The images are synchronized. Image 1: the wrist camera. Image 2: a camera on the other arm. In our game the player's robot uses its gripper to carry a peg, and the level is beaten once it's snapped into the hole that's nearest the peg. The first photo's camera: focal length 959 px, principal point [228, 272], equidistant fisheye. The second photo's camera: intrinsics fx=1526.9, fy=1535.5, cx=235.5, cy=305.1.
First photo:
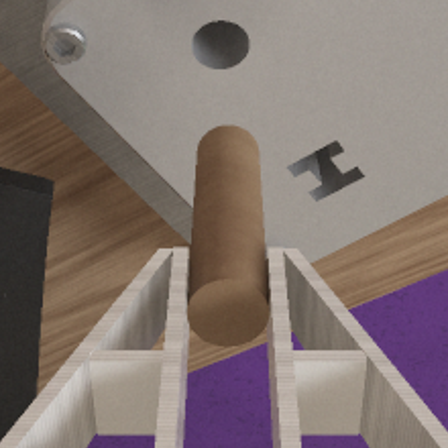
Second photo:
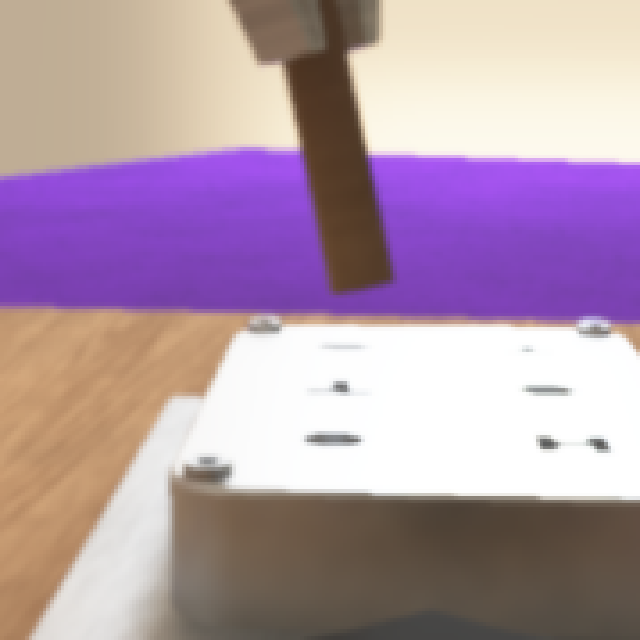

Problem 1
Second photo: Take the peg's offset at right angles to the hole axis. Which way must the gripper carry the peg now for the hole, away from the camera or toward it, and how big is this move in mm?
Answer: Away from the camera, 2.4 mm.
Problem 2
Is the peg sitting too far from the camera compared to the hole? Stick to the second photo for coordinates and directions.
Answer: No
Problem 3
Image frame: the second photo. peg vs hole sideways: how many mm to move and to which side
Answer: 3.7 mm, left
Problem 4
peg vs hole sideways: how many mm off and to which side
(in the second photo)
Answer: 3.7 mm, right
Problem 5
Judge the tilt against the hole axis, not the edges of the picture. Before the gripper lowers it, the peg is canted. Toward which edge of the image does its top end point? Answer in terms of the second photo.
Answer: Left
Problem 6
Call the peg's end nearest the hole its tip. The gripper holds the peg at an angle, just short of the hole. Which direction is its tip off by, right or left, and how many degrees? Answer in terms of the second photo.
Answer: Right, 12 degrees
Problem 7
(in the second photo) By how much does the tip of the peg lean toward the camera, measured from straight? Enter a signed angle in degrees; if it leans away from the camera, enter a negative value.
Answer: 6°
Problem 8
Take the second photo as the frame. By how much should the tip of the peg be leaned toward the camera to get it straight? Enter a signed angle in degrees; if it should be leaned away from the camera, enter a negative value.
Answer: -6°
